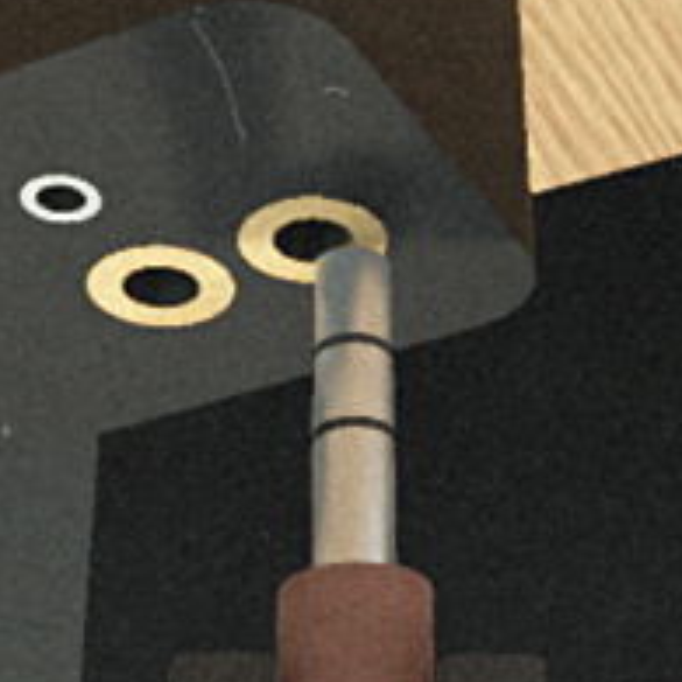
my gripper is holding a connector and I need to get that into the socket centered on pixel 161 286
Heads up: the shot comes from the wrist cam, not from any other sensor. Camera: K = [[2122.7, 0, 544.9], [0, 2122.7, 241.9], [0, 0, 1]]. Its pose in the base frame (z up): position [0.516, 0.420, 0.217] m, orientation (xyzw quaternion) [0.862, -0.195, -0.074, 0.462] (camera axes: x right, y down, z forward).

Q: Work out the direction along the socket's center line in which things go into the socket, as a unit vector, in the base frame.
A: [0.00, 0.00, -1.00]
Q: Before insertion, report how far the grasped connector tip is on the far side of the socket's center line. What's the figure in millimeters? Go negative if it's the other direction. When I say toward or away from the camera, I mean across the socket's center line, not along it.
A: -9.0
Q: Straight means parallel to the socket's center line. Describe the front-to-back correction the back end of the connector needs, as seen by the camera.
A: Leaning toward the camera
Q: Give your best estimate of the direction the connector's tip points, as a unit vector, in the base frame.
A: [0.01, 0.04, -1.00]
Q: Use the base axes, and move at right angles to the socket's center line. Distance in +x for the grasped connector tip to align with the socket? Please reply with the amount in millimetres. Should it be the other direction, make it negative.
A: -18.4
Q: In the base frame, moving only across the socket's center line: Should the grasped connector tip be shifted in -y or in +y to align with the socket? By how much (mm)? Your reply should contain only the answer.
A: 0.7 mm +y
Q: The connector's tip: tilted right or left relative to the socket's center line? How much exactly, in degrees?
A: 0 degrees
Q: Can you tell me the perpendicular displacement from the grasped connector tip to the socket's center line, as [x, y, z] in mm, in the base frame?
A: [-18.4, 0.7, 0.0]
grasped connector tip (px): [352, 257]
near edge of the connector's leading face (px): [353, 243]
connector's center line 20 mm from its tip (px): [354, 473]
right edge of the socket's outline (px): [201, 288]
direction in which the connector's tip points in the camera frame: [-0.06, -0.85, 0.53]
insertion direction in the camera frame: [-0.05, -0.83, 0.56]
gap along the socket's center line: 2.4 mm
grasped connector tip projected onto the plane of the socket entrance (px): [352, 233]
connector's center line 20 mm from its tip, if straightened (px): [352, 469]
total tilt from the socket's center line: 2 degrees
